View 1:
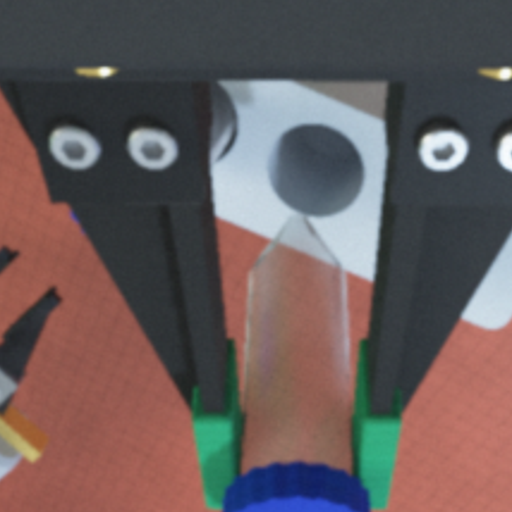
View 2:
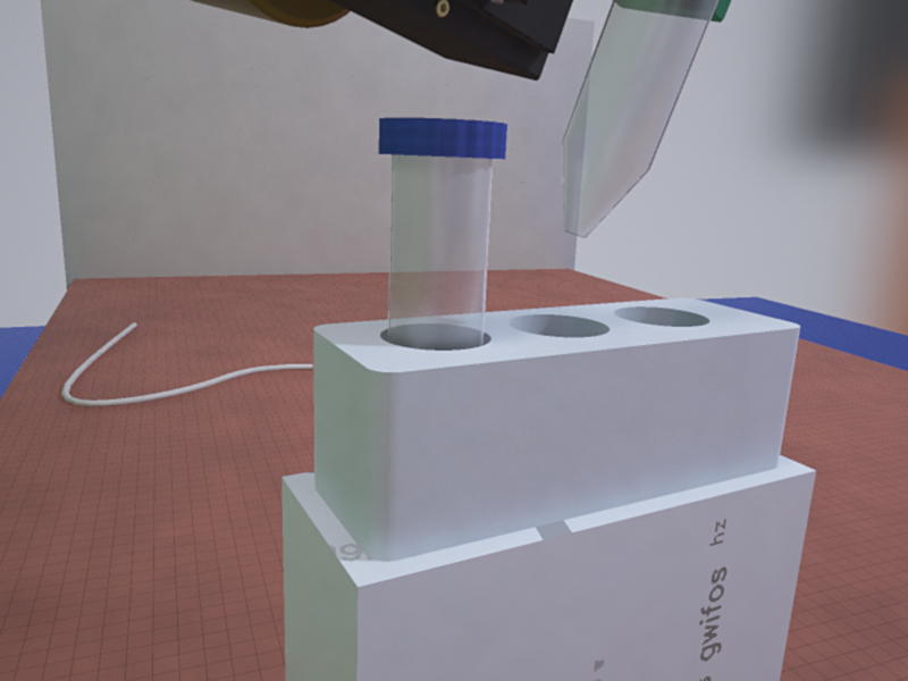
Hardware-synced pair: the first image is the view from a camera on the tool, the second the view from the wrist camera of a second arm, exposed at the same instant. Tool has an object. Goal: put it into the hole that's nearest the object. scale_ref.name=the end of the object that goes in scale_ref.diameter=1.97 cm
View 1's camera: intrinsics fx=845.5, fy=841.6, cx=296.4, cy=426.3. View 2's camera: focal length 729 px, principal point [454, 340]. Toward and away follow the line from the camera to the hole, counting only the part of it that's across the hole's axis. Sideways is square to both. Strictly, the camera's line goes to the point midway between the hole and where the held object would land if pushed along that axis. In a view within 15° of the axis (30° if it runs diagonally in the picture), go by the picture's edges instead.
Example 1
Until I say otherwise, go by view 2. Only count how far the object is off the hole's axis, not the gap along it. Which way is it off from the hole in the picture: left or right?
Right
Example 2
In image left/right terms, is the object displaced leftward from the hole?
No
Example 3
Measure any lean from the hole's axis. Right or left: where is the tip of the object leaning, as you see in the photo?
left
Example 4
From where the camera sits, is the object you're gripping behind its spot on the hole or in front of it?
In front
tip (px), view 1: [297, 223]
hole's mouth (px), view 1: [315, 172]
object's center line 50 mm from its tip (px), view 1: [297, 407]
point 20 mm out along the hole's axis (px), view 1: [298, 211]
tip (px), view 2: [574, 234]
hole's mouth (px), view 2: [558, 325]
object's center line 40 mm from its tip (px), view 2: [646, 49]
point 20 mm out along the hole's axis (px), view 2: [565, 236]
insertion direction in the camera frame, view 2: [-0.04, 0.97, 0.24]
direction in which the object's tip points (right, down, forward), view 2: [-0.33, 0.91, 0.24]
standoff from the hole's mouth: 20.7 mm
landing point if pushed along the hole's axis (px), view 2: [567, 327]
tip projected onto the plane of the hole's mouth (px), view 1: [315, 181]
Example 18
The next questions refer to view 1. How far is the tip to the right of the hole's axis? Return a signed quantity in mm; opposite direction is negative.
0.9
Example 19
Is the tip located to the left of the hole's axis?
no
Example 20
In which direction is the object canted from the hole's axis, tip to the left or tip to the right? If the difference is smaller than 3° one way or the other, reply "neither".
left
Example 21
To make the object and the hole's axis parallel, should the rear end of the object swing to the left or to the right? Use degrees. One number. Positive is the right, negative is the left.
-15.0
